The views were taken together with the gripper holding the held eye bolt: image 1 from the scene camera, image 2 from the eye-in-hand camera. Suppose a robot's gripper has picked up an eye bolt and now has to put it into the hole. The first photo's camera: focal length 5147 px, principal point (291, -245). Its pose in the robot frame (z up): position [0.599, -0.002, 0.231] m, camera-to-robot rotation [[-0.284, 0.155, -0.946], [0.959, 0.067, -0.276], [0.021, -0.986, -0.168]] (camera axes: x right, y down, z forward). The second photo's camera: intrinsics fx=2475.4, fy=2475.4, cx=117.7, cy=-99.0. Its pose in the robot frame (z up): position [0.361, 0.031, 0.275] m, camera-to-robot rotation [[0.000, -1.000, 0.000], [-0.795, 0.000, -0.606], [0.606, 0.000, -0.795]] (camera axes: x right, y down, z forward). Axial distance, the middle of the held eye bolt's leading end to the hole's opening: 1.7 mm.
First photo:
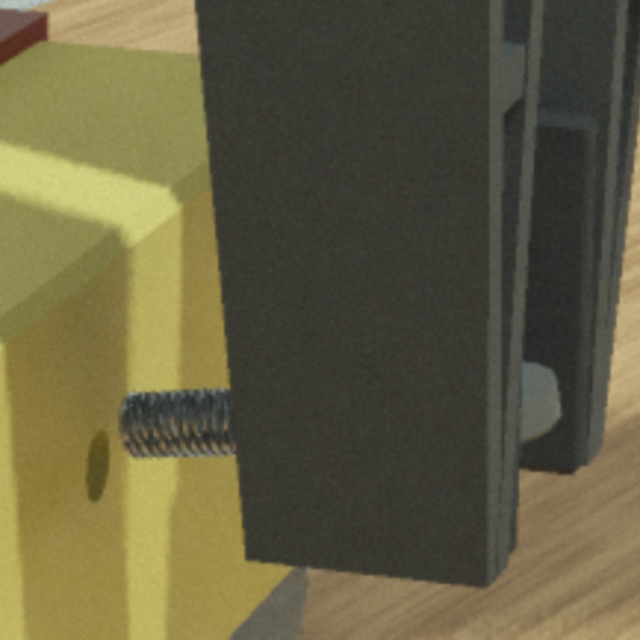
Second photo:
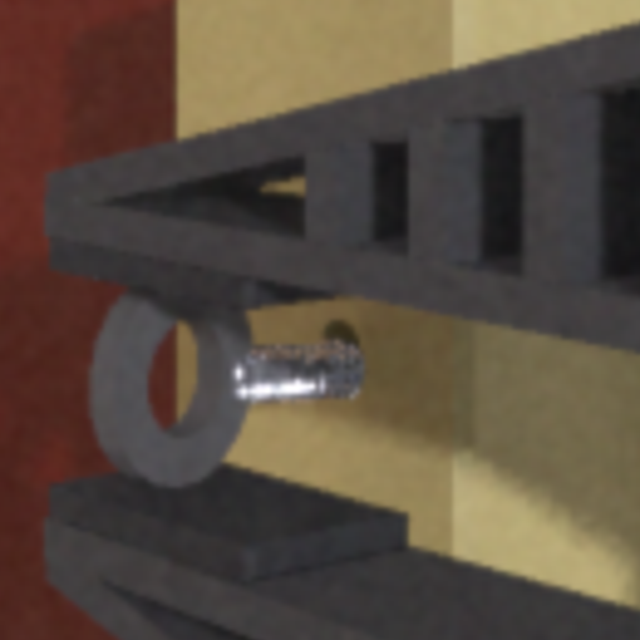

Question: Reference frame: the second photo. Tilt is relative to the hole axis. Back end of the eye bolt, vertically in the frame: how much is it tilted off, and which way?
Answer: 4.2°, up
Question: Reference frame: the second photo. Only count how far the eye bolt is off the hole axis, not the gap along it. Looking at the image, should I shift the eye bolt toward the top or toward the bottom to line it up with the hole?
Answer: Shift it toward the top of the image.
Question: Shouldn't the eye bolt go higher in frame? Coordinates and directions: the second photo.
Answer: Yes
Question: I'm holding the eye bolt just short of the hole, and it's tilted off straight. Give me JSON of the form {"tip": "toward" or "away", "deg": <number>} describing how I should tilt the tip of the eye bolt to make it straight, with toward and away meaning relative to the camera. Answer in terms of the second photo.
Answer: {"tip": "toward", "deg": 11.4}
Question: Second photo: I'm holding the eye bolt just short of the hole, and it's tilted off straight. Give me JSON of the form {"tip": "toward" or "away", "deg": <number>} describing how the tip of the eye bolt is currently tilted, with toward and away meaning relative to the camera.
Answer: {"tip": "away", "deg": 11.4}
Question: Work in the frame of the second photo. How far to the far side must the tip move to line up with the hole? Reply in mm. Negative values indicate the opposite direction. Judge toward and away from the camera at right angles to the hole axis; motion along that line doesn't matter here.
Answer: 2
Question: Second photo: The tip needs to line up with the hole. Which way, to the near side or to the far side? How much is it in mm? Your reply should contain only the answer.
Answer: 2 mm to the far side
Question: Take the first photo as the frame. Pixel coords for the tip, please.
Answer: (132, 425)
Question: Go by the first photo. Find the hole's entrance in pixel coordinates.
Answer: (98, 465)
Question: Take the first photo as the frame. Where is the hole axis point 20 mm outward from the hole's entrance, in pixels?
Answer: (434, 503)
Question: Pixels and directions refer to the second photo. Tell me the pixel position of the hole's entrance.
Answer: (340, 348)
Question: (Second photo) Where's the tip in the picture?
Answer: (344, 370)
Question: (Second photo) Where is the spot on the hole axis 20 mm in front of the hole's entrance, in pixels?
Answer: (123, 380)
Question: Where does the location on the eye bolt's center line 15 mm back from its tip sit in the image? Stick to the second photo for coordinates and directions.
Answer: (210, 374)
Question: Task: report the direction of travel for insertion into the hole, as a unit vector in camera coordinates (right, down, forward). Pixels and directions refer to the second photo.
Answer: [0.80, 0.00, 0.61]
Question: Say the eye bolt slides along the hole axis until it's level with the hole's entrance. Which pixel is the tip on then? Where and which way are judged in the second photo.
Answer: (362, 368)
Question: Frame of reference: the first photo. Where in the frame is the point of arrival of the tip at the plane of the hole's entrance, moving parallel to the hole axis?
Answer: (104, 422)
